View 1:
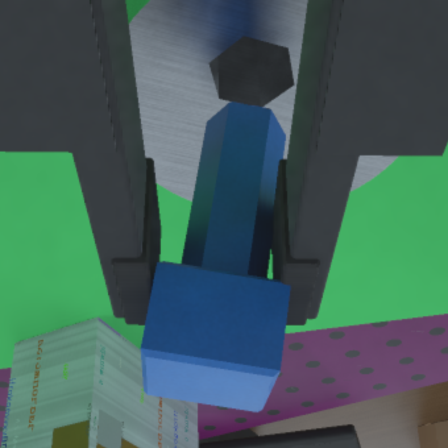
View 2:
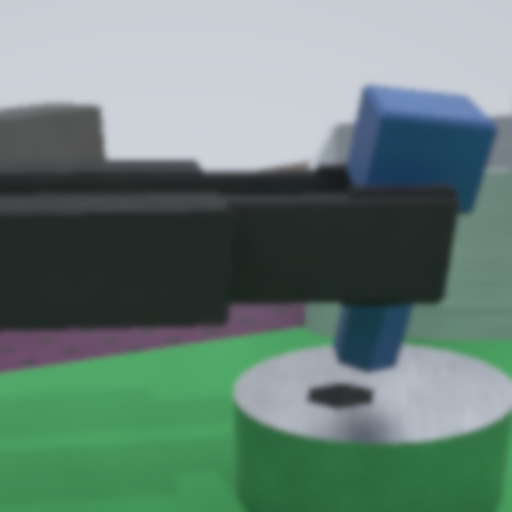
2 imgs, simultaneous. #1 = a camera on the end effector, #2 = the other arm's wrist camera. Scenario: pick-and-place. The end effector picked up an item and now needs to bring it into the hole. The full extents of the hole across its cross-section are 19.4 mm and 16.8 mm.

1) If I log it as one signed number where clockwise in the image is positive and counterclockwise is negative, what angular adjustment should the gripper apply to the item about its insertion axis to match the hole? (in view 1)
12°
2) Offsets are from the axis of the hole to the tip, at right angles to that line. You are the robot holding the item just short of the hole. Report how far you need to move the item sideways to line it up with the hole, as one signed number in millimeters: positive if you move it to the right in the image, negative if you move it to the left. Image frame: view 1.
+1.7 mm
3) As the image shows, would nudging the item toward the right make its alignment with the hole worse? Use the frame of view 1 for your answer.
No
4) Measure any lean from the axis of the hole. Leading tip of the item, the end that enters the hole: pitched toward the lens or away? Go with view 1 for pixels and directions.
Toward the lens
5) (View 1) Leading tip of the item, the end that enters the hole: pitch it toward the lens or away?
Away
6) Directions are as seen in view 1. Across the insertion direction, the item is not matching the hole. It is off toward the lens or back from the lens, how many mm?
Back from the lens, 5.0 mm.
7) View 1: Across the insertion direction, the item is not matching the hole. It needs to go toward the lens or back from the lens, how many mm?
Toward the lens, 5.0 mm.
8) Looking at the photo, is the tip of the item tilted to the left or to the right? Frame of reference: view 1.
To the right.
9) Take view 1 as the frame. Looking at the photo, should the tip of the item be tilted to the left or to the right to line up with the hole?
To the left.
